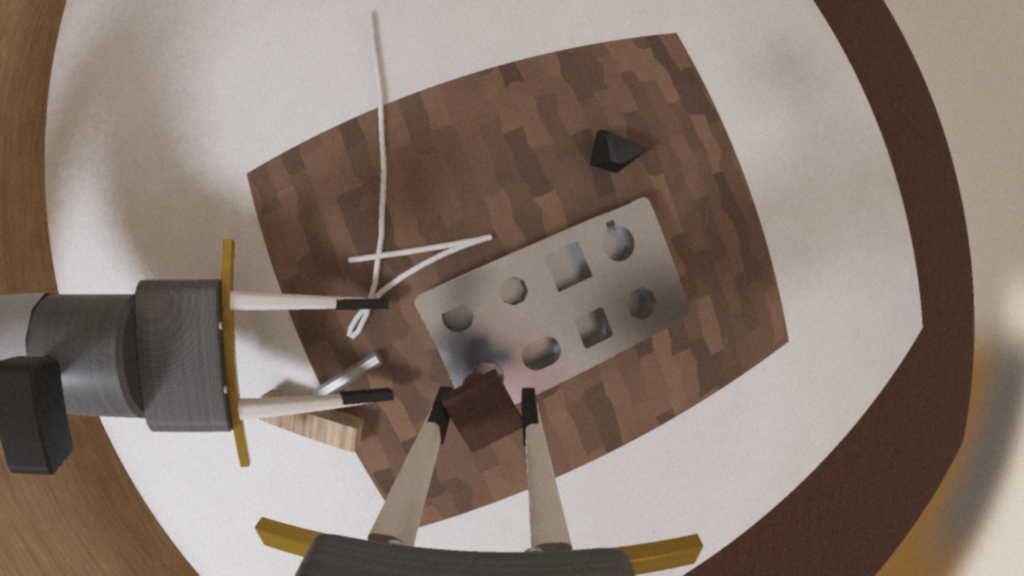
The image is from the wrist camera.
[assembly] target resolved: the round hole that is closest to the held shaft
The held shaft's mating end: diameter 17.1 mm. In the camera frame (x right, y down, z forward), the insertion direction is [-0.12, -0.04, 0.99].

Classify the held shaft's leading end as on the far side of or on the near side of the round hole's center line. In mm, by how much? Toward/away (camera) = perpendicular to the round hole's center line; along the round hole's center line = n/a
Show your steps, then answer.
Leading end at [477, 387], round hole at [487, 378]
Gap along the axis ≈ 13.3 mm
Pushed straight in, it lands at [476, 380]
Its miss has a component of 0.1 px to the far side
Scale that way ≈ 1.63 px/mm
Offset = 0.1 / 1.63 = 0.1 mm
=> 0.1 mm to the far side
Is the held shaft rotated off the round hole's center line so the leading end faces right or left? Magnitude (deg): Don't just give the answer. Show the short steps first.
Leading end at [477, 387]
30 mm back along its center line: [481, 402]
If it were straight, that would be at [479, 405]
The difference has a component of 2.3 px right
At about 2.12 px/mm, that's 2.3 / 2.12 = 1.1 mm
Its rear end leans asin(1.1 / 30) = 2° that way, so its leading end points left
=> 2° left
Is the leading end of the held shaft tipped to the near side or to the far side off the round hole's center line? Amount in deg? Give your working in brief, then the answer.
Leading end at [477, 387]
30 mm back along its center line: [481, 402]
If it were straight, that would be at [479, 405]
The difference has a component of 2.7 px to the near side
At about 1.97 px/mm, that's 2.7 / 1.97 = 1.4 mm
Its rear end leans asin(1.4 / 30) = 3° that way, so its leading end points to the far side
=> 3° to the far side
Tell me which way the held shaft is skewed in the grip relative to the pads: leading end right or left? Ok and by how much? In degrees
9° left
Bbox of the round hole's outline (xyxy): [470, 363, 503, 394]
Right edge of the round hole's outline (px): [503, 376]
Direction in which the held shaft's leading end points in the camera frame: [-0.15, 0.01, 0.99]
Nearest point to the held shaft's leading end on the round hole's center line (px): [488, 385]
